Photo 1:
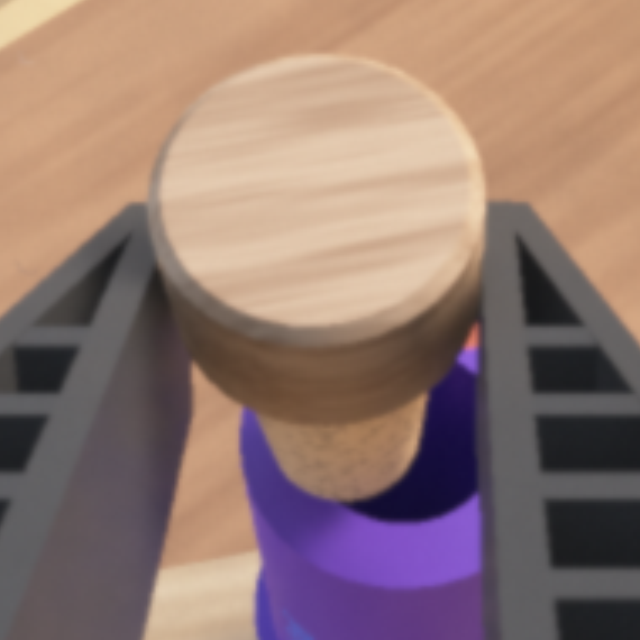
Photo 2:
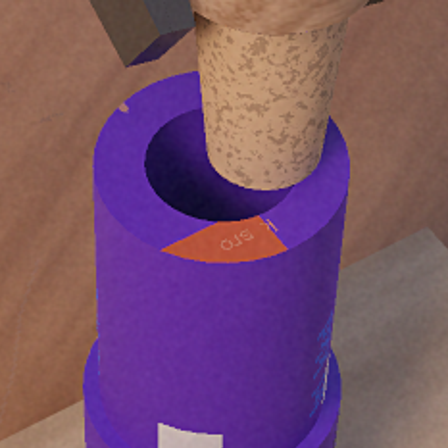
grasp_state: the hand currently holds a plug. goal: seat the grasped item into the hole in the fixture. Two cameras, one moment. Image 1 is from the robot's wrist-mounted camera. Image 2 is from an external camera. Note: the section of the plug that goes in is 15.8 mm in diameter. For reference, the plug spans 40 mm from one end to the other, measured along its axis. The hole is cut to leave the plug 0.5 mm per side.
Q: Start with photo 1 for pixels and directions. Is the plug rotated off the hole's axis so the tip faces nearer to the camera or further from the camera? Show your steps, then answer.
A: If it were straight, the plug would be seen about 26° from end-on
It's seen about 23° from end-on
Its tail end leans 26 - 23 = 3° nearer to the camera, so its tip points further from the camera
Final answer: further
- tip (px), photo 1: (344,431)
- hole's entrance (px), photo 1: (403,433)
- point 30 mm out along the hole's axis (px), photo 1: (399,249)
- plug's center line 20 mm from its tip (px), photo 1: (332,326)
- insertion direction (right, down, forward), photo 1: [-0.01, 0.47, 0.88]
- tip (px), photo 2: (264,148)
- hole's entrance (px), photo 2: (221,163)
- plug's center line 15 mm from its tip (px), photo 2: (269,45)
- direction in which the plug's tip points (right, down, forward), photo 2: [0.00, 0.60, 0.80]
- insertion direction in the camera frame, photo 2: [-0.01, 0.56, 0.83]
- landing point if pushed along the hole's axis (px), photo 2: (264,151)
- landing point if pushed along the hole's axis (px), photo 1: (344,433)
